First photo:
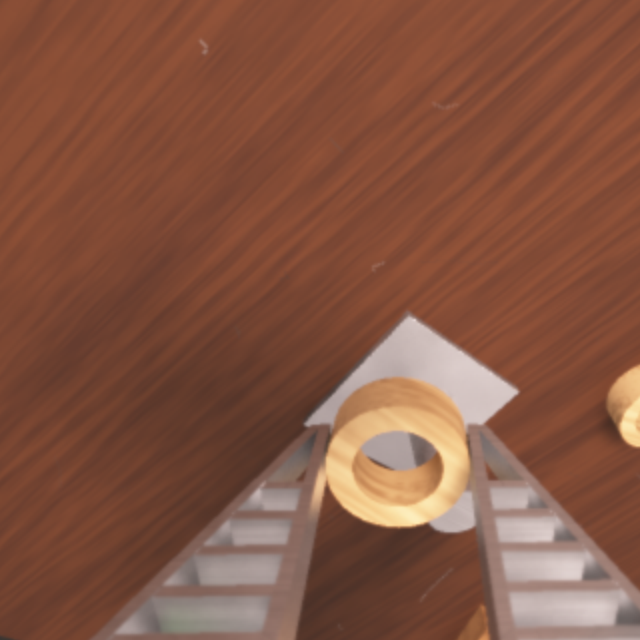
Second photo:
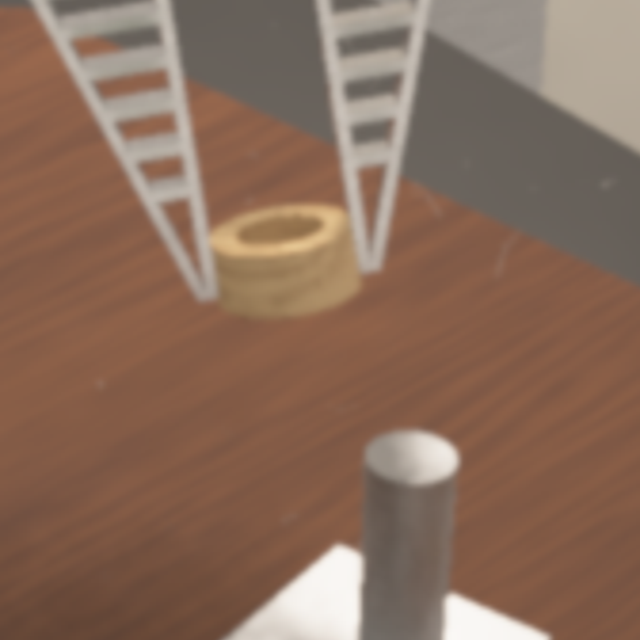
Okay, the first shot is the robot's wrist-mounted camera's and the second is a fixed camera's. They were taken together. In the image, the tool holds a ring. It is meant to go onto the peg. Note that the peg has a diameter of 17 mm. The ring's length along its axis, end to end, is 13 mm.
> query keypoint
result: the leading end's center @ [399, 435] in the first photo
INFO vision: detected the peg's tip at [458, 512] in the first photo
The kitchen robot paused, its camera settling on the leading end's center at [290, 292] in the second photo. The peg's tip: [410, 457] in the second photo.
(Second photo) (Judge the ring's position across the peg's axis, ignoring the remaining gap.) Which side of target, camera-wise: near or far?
Far.
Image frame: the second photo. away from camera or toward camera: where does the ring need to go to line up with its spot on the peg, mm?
toward camera, 37.9 mm
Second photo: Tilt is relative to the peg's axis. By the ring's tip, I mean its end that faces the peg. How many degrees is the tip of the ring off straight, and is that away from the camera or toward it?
11.0°, toward the camera
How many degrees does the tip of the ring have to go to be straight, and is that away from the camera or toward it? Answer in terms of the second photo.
11.0°, away from the camera
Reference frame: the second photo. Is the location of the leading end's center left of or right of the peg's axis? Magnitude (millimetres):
left, 24.2 mm
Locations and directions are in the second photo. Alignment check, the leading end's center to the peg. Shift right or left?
right
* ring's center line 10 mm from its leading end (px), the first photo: [398, 461]
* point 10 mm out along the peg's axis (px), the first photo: [466, 541]
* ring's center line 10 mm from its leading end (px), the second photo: [282, 244]
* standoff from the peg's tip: 11.0 mm
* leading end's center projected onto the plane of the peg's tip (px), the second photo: [288, 341]
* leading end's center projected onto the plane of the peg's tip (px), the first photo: [392, 402]
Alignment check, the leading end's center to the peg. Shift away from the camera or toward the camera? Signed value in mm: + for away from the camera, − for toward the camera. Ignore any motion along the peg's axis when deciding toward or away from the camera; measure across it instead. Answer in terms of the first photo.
44.0
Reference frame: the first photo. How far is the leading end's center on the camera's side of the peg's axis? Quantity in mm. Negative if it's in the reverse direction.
44.0
